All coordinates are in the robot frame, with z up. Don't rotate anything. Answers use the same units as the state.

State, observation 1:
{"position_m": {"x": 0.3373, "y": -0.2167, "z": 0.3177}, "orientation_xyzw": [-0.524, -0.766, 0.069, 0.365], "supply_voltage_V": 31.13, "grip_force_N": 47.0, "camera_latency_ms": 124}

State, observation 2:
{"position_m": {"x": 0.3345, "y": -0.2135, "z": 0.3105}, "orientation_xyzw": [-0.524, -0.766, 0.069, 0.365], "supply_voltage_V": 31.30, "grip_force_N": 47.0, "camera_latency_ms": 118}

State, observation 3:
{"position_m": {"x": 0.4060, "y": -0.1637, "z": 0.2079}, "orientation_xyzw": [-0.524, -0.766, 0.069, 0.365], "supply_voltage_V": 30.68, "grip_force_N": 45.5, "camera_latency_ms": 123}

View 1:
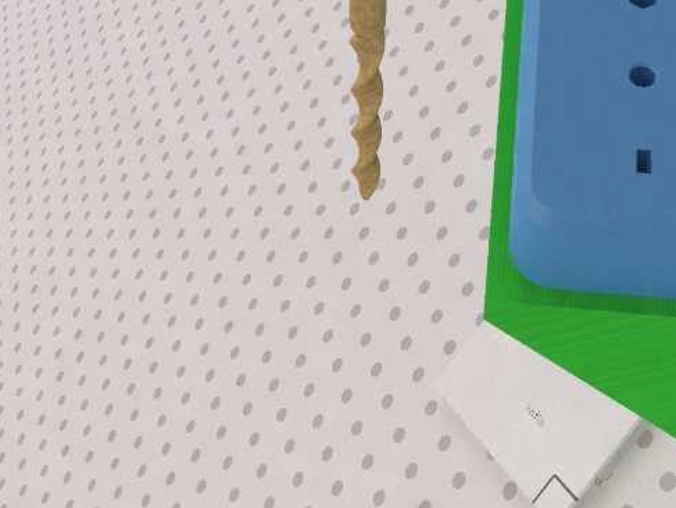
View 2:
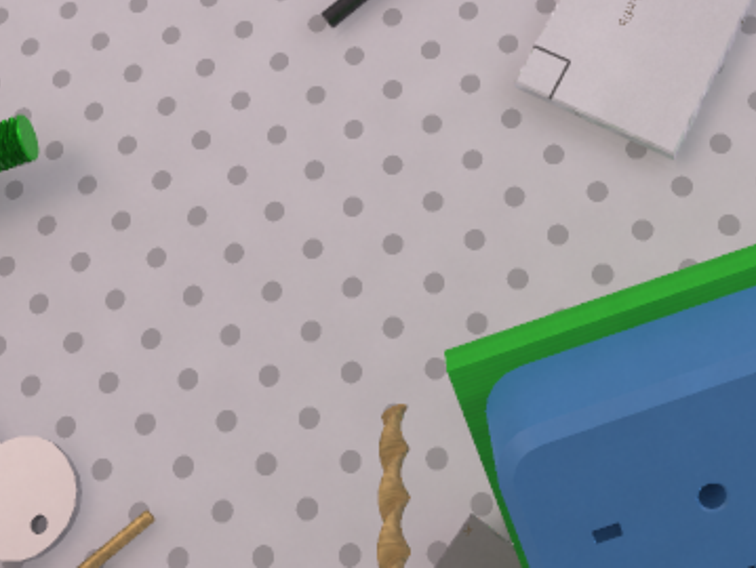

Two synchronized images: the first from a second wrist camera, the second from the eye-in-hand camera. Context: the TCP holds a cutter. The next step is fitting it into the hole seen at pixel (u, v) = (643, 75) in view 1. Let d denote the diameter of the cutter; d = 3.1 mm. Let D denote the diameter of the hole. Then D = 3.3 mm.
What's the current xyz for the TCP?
{"x": 0.4060, "y": -0.1637, "z": 0.2079}

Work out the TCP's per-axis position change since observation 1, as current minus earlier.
{"x": 0.0687, "y": 0.0530, "z": -0.1098}
